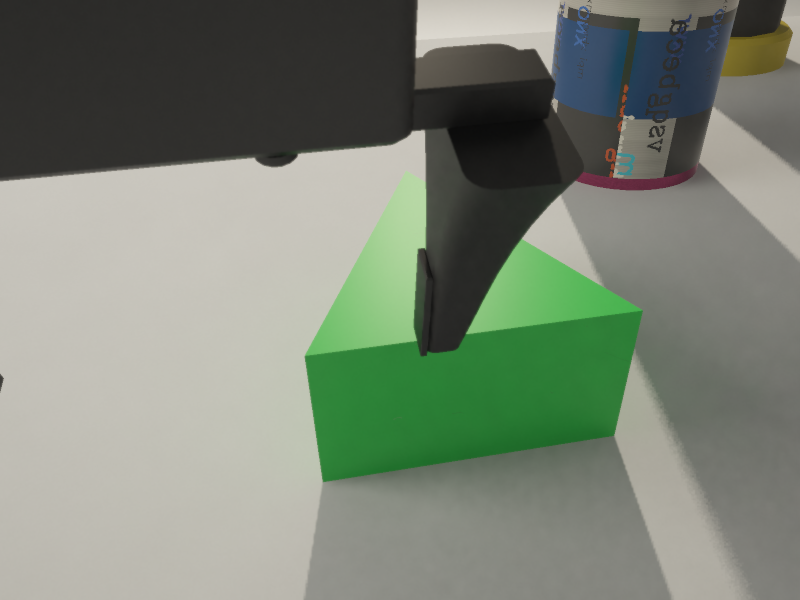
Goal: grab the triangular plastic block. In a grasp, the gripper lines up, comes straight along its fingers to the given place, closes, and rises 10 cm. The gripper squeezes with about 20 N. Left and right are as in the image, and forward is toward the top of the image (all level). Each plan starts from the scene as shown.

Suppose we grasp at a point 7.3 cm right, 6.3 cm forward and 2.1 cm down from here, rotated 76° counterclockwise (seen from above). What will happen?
A finger hits the triangular plastic block on the way in.

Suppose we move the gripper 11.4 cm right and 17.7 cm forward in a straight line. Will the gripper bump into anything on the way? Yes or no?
Yes

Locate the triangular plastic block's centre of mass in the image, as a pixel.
[447, 326]
